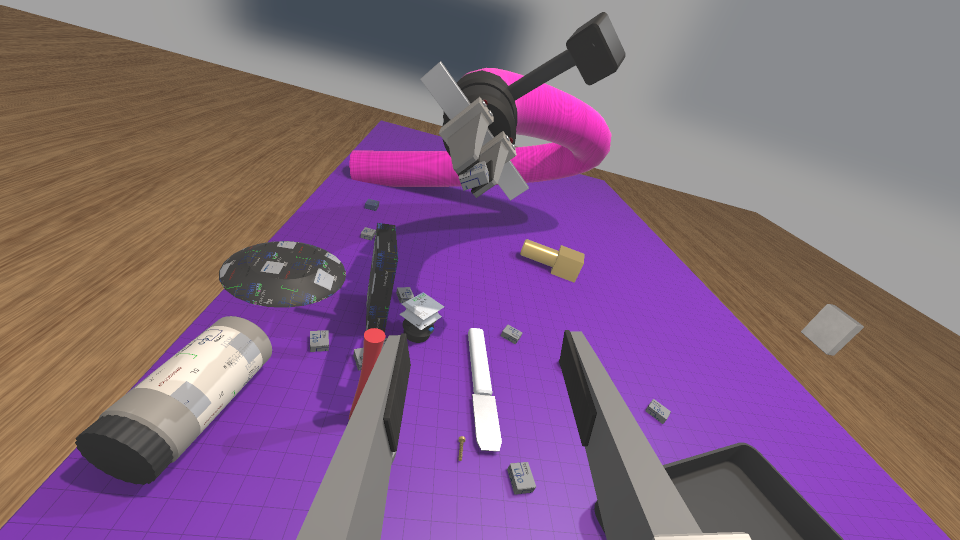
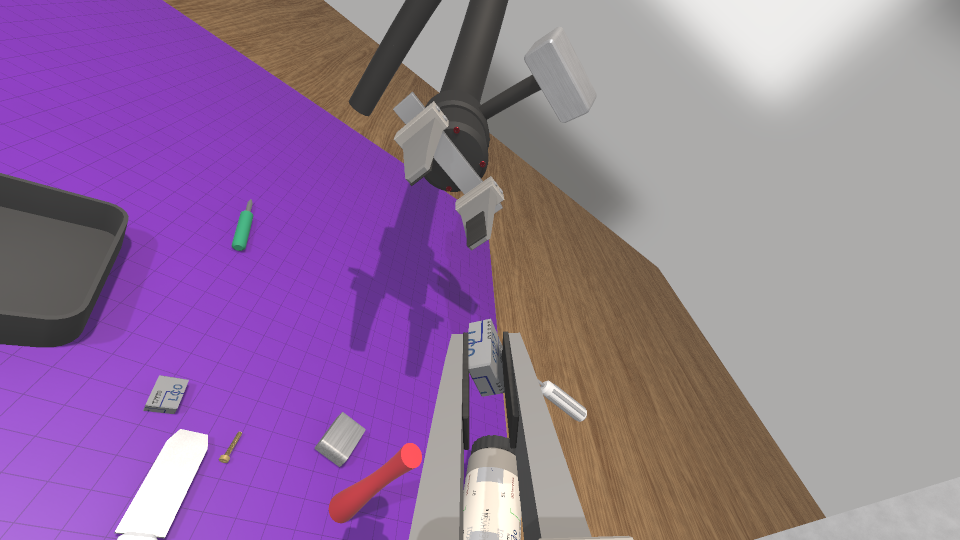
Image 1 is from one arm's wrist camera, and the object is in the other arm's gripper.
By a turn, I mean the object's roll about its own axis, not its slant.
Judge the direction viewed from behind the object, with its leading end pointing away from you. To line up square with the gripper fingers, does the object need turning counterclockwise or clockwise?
clockwise
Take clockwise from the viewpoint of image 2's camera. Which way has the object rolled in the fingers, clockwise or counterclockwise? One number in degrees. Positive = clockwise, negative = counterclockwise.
-18
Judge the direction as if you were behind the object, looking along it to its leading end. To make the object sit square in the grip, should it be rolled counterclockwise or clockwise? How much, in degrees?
clockwise, 18°
